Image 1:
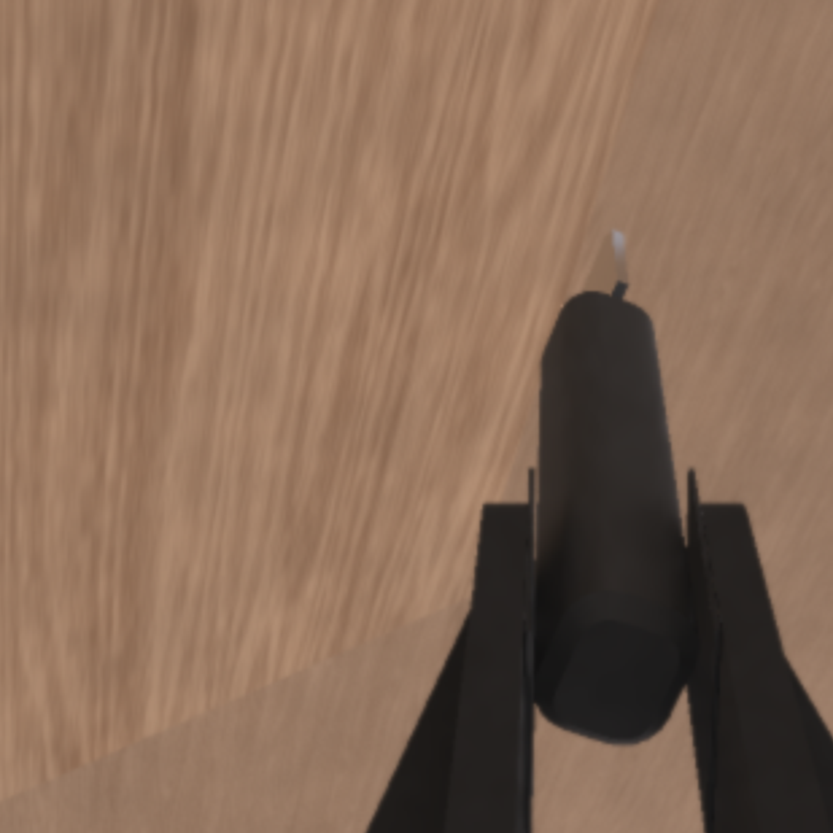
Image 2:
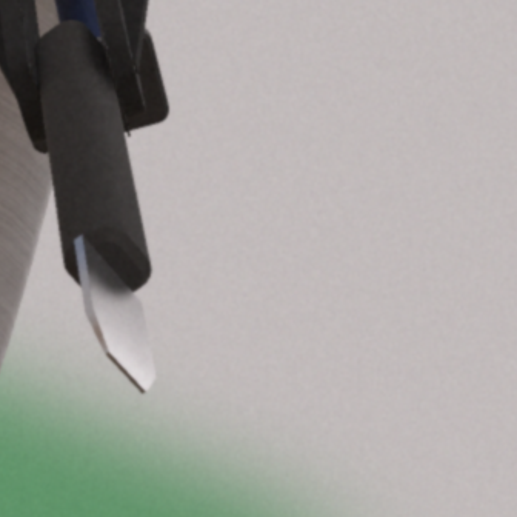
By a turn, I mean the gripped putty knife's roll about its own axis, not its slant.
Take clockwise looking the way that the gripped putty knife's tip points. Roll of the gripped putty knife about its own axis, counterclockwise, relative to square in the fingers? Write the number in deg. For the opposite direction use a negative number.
-21

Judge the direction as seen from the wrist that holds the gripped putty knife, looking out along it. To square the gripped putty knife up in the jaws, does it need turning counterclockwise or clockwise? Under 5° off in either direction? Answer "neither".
Counterclockwise
